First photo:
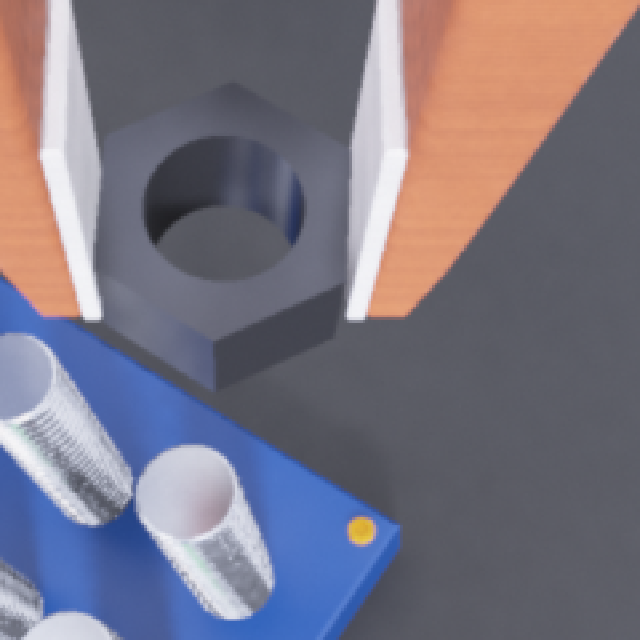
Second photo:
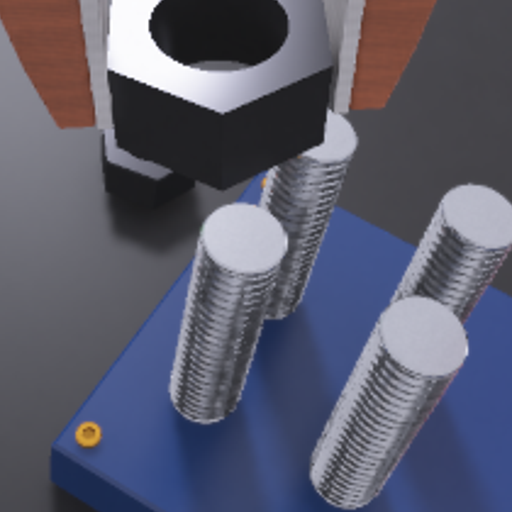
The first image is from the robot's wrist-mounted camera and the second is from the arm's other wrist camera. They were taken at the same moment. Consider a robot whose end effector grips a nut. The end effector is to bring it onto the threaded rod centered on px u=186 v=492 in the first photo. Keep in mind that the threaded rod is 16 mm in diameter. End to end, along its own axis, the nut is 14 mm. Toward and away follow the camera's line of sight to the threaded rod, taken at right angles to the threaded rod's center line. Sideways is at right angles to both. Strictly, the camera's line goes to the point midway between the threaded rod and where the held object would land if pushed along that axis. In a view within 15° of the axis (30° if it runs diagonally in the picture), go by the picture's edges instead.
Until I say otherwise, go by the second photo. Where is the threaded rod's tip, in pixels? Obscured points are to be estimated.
(244, 236)

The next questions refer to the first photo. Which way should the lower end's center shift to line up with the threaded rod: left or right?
Left

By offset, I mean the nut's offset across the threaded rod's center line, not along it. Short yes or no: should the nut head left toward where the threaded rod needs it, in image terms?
Yes

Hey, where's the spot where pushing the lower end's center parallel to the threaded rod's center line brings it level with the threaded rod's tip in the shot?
(263, 415)

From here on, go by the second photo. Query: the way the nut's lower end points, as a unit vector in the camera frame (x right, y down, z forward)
[-0.04, 0.67, 0.74]

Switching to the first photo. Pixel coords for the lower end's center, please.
(223, 271)

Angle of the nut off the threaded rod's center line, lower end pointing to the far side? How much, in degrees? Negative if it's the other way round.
3

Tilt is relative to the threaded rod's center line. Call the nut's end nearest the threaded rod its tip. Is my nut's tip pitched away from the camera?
Yes.

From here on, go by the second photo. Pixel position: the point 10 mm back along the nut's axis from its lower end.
(219, 46)

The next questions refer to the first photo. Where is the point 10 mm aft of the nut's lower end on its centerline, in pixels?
(223, 225)

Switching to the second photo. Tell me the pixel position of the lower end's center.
(219, 104)

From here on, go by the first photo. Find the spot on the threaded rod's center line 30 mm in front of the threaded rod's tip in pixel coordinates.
(146, 419)

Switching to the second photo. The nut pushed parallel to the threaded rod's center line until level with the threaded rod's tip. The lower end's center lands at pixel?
(182, 293)

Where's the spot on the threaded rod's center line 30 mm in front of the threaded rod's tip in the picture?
(275, 118)

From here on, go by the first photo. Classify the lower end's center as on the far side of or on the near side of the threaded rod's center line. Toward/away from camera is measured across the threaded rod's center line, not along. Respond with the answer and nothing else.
Far side

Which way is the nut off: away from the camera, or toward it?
away

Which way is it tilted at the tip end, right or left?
left

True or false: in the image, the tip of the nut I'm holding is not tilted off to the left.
False

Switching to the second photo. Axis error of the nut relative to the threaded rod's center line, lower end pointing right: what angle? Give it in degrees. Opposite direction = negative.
8

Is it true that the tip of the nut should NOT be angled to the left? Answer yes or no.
no
